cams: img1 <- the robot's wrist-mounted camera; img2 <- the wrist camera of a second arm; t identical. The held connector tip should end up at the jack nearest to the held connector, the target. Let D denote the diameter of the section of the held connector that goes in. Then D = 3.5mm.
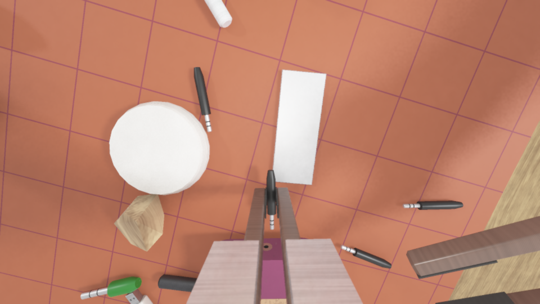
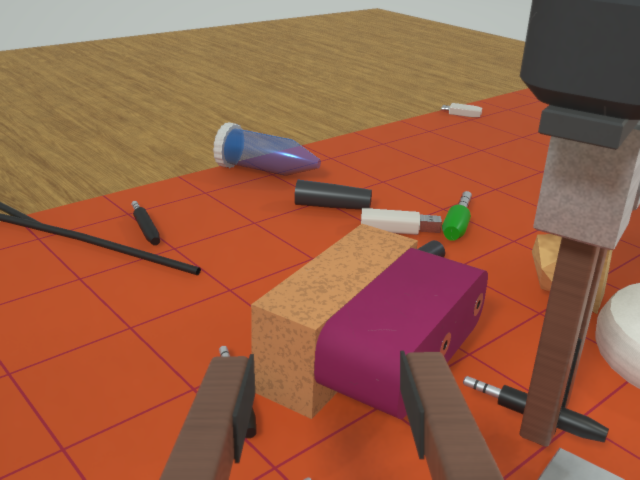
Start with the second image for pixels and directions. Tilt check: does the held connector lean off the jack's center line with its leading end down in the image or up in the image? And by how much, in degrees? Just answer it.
0 degrees
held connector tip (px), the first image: [272, 228]
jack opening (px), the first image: [266, 246]
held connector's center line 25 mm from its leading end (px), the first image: [271, 200]
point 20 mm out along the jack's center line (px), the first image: [265, 223]
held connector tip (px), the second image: [464, 380]
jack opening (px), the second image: [445, 345]
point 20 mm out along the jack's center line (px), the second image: [496, 364]
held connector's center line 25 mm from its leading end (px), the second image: [531, 406]
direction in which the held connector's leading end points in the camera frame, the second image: [-0.85, -0.27, 0.46]
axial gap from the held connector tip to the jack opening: 10.7 mm
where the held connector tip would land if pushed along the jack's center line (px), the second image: [437, 369]
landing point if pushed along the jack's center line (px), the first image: [272, 240]
